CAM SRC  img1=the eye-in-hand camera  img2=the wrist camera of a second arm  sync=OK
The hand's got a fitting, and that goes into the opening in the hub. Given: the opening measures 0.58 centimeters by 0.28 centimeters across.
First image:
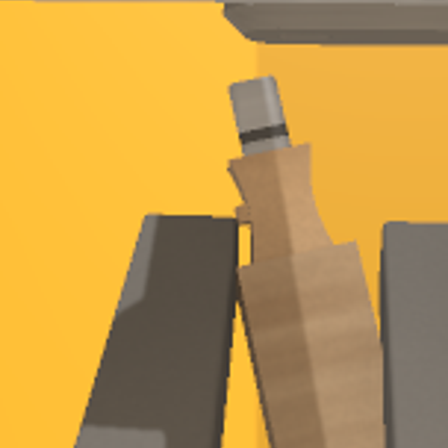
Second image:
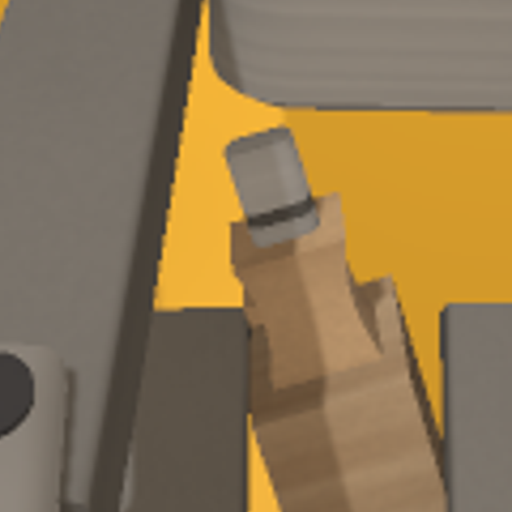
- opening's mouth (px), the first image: (304,37)
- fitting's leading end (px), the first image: (251,81)
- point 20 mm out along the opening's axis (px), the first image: (299,228)
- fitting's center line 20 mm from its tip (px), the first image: (294,270)
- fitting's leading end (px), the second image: (257,140)
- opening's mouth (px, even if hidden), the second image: (332,74)
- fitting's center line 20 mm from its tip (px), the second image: (327,358)
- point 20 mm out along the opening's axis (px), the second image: (333,293)
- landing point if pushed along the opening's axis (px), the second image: (255,83)
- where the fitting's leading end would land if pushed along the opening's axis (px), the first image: (252,34)
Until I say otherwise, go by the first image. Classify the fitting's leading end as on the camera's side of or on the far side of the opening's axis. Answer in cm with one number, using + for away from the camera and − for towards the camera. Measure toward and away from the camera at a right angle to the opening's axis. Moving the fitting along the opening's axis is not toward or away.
-0.1
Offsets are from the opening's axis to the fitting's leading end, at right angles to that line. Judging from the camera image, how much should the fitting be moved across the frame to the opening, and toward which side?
5 mm toward the right
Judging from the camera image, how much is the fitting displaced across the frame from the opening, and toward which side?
5 mm toward the left
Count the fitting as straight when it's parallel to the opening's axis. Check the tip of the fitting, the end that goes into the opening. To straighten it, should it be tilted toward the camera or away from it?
Toward the camera
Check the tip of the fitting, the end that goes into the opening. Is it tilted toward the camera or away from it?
Away from it
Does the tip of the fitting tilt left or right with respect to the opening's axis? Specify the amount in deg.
14.2° left
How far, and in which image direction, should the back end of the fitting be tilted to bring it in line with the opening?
14.2° to the left
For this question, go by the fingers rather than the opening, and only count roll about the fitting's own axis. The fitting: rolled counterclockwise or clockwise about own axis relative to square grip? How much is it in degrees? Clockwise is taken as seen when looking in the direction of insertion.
5.0° clockwise
